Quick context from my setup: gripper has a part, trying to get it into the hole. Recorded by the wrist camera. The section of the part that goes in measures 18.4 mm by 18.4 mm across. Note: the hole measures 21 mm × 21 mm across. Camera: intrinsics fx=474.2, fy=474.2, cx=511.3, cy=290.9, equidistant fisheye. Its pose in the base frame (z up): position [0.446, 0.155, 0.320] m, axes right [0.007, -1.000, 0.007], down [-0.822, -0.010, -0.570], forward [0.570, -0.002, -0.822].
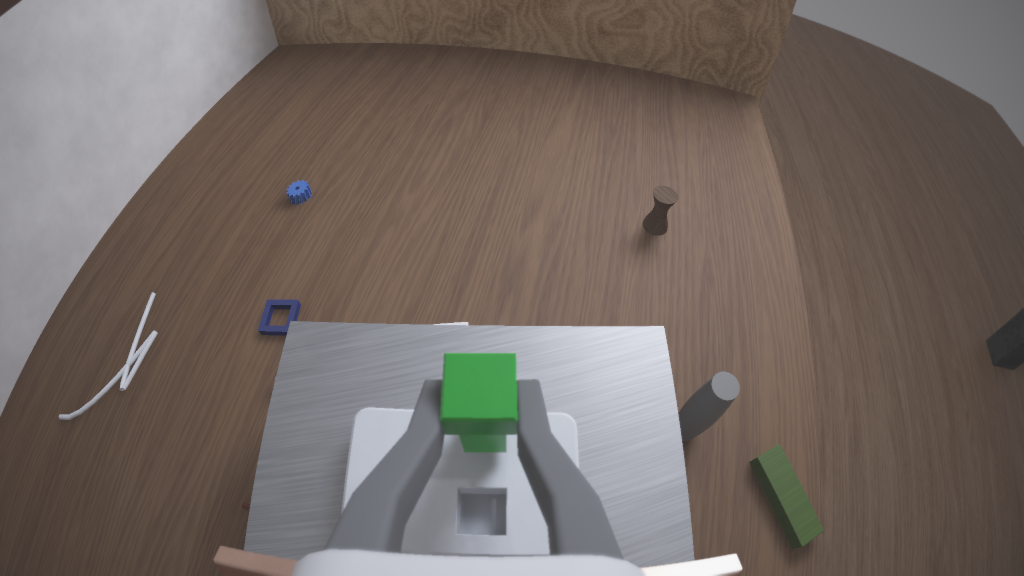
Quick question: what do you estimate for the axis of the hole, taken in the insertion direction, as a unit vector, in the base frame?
[0.00, 0.00, -1.00]
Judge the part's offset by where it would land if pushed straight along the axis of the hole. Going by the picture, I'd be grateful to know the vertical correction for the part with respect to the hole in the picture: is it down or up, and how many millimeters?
Down, 34.9 mm
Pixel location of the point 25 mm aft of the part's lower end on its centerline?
(483, 414)
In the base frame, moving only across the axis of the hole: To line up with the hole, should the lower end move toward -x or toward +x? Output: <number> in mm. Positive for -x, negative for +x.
34.9
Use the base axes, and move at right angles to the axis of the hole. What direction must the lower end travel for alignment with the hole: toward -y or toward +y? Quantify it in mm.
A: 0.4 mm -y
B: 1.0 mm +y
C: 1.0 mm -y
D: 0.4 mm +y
B
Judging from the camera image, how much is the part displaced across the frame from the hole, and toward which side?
1.3 mm toward the right
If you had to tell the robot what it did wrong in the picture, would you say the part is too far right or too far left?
I'd say it's too far right.
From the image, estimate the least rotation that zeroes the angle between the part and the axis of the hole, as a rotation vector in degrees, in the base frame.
[0, 0, 0]
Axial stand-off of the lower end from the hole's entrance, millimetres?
Hard to tell from nearly end-on: probably 0 to 16 mm. A side view would settle it.
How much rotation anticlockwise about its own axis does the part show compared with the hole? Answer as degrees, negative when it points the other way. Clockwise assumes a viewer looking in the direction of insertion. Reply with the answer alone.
1
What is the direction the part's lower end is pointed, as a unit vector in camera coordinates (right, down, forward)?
[-0.01, 0.57, 0.82]
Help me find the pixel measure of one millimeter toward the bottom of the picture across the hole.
2.2
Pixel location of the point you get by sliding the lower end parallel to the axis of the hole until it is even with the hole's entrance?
(486, 435)
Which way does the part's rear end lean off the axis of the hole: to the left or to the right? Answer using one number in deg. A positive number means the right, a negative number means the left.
0
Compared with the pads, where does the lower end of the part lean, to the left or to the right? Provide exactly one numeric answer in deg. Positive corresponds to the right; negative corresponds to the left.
0
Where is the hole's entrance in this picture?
(481, 511)
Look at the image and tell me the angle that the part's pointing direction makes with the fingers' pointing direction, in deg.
58°
